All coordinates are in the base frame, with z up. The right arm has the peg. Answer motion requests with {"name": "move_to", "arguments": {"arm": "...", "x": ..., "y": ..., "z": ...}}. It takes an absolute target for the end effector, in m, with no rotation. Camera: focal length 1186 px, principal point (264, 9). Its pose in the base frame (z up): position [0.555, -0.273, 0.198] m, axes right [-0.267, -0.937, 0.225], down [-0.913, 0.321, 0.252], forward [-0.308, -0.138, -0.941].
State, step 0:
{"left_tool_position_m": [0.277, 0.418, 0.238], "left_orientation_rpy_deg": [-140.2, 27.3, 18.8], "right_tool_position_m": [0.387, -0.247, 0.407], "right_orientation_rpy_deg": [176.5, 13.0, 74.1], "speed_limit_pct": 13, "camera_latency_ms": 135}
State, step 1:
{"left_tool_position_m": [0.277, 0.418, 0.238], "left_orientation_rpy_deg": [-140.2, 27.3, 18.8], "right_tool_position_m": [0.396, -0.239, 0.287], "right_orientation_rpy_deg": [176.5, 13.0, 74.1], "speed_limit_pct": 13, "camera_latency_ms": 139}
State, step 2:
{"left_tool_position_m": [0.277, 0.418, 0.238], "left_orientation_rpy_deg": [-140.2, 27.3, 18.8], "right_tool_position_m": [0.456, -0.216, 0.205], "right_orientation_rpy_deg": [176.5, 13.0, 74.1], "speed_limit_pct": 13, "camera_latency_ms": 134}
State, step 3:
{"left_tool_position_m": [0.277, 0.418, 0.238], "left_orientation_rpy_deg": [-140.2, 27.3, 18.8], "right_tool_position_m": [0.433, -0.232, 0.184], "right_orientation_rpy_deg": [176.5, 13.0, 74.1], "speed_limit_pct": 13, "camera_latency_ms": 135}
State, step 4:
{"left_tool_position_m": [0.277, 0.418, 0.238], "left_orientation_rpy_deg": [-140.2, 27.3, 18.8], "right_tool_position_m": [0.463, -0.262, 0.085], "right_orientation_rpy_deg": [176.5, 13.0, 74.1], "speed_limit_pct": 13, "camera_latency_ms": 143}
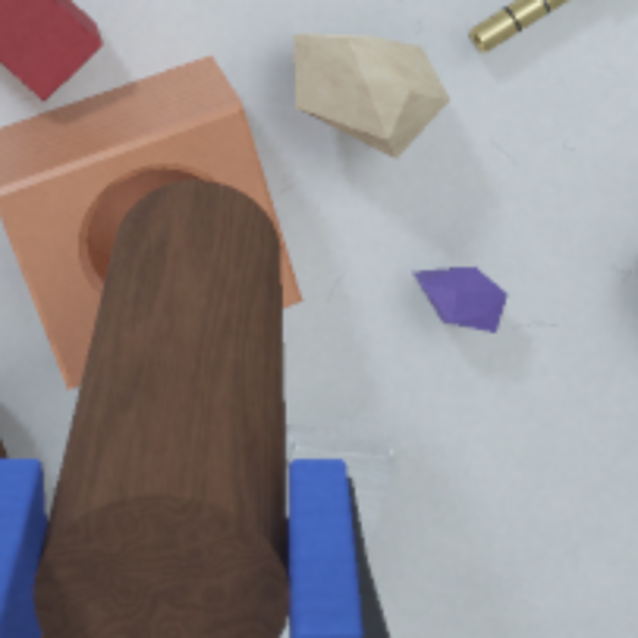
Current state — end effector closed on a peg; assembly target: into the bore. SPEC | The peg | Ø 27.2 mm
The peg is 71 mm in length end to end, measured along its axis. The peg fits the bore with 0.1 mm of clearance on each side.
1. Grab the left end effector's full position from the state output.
[0.277, 0.418, 0.238]
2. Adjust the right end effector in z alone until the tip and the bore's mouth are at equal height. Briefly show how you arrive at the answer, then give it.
Now at [0.463, -0.262, 0.085]
Move by [0.000, 0.000, -0.029]
x: 0.463 + 0.000 = 0.463
y: -0.262 + 0.000 = -0.262
z: 0.085 - 0.029 = 0.056
Answer: {"name": "move_to", "arguments": {"arm": "right", "x": 0.463, "y": -0.262, "z": 0.056}}
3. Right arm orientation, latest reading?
[176.5, 13.0, 74.1]
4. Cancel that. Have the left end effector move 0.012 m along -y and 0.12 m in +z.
{"name": "move_to", "arguments": {"arm": "left", "x": 0.277, "y": 0.406, "z": 0.358}}
